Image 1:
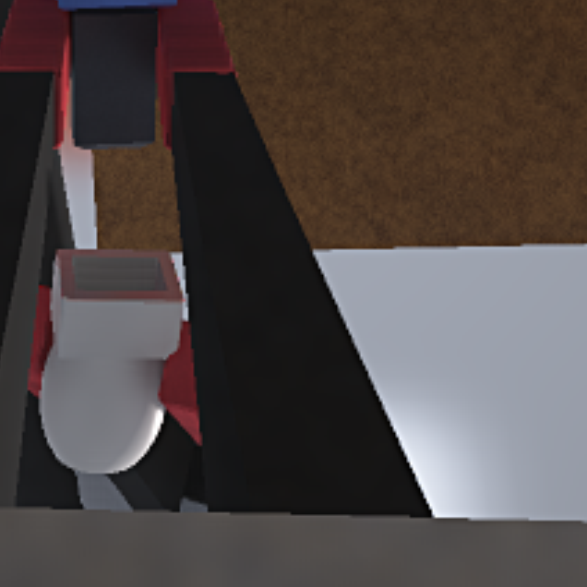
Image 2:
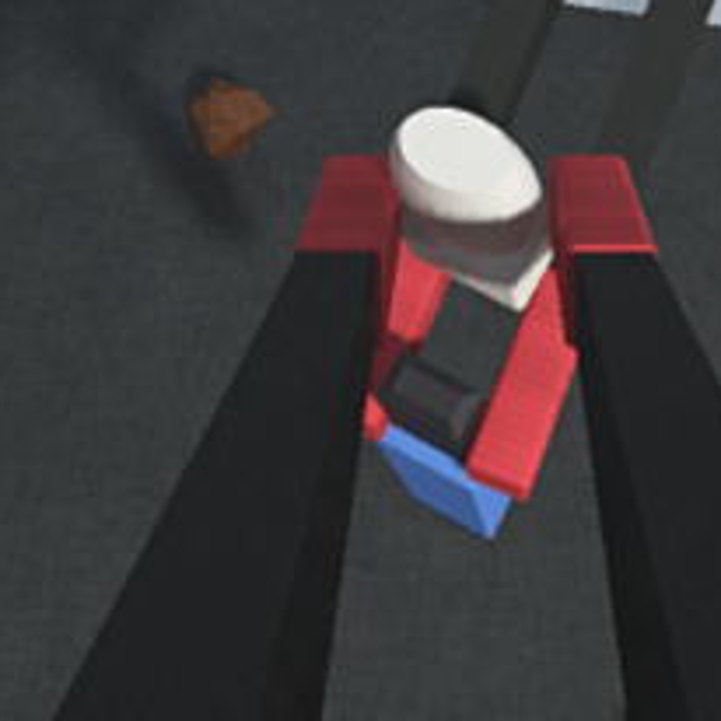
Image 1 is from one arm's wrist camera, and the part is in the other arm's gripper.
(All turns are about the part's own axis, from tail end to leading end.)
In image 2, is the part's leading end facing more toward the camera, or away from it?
away
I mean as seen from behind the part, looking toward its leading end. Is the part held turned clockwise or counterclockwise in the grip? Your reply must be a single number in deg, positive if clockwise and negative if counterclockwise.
30
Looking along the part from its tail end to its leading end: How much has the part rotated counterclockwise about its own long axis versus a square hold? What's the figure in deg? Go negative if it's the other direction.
-30
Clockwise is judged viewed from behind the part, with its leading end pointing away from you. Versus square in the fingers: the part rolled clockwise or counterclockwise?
clockwise
